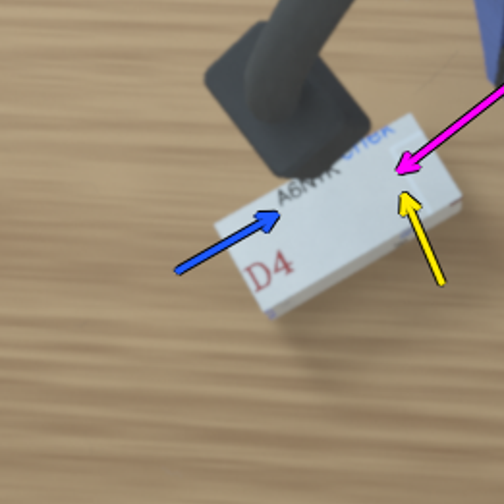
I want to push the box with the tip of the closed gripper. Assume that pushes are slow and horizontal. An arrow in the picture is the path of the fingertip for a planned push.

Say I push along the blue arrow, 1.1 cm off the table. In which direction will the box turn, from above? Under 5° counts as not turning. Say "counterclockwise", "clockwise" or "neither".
clockwise

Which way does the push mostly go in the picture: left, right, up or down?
right

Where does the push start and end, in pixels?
From (178, 270) to (275, 215)
